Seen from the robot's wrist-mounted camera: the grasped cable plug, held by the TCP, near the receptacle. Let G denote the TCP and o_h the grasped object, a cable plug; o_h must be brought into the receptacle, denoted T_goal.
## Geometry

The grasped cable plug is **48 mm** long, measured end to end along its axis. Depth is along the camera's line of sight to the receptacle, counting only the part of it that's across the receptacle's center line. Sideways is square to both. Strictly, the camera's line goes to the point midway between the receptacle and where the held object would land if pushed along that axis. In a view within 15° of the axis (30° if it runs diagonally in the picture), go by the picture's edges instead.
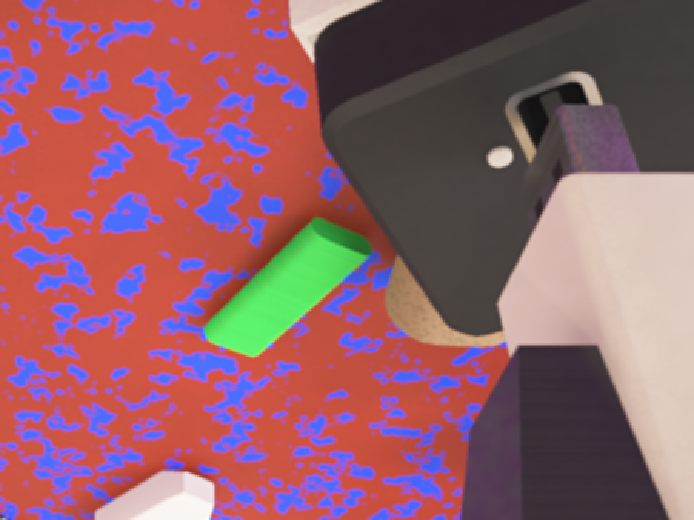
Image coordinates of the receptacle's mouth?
[564, 131]
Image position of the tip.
[565, 147]
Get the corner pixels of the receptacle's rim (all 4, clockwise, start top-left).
[512, 102], [579, 76], [612, 160], [550, 181]
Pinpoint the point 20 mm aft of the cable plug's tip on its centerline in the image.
[632, 363]
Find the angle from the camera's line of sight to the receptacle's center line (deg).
46.0
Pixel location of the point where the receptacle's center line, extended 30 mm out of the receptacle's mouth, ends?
[659, 440]
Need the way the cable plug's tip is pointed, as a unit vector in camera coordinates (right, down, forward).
[0.00, -0.82, 0.57]
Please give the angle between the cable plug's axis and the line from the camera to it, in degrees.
51.6
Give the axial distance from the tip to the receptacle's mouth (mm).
4.5
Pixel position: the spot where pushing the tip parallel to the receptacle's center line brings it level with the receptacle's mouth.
[554, 109]
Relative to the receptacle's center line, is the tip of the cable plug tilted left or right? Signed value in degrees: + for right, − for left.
-0.1
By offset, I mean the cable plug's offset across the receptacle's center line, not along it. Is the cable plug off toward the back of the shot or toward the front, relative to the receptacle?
Toward the front
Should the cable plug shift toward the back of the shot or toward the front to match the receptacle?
Toward the back
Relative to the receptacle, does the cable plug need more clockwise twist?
No.
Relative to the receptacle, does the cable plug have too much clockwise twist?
Yes.
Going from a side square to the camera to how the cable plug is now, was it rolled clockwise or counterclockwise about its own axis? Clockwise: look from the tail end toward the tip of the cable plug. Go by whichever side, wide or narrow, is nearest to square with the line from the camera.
Clockwise
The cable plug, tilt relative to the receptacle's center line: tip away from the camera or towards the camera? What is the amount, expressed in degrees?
4.9° towards
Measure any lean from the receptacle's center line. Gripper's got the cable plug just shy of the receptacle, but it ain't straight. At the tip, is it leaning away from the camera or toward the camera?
Toward
